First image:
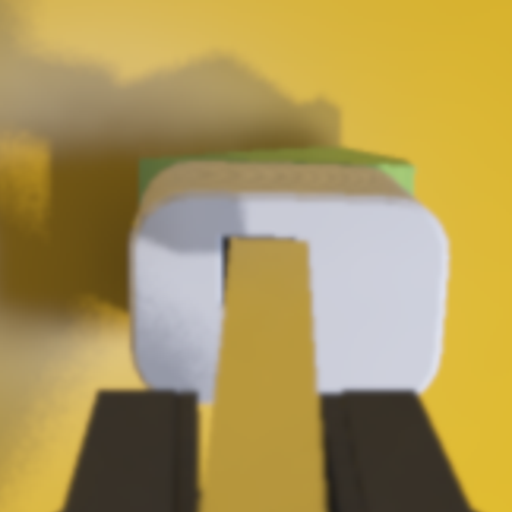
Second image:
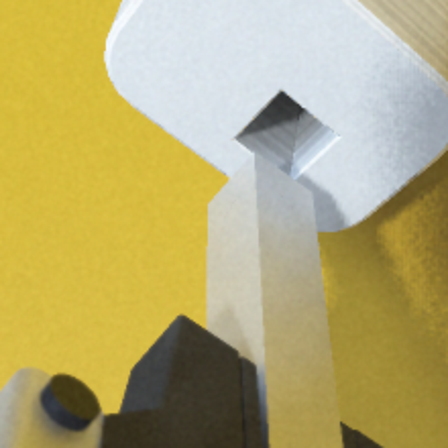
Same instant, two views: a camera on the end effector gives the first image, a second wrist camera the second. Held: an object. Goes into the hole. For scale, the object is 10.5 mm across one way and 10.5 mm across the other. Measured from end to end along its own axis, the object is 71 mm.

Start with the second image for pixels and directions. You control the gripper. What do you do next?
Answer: Swing the object's rear end 7 degrees left and 6 degrees to the far side, pivoting on its leading end. Shift the object 2 mm right and 2 mm to the near side. Then guide it straight in.
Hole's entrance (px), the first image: [257, 271]
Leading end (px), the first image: [269, 273]
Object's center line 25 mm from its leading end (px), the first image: [267, 353]
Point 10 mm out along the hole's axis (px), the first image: [260, 288]
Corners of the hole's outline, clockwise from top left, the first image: [221, 235], [294, 237], [292, 307], [220, 305]
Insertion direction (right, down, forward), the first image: [0.02, -0.40, 0.92]
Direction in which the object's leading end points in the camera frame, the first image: [0.08, -0.53, 0.84]
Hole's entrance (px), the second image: [285, 139]
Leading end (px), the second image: [259, 197]
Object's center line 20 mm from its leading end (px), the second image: [264, 283]
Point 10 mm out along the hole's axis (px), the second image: [278, 180]
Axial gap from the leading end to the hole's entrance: 12 mm
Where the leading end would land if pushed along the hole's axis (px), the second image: [268, 146]
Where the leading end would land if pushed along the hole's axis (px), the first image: [264, 254]
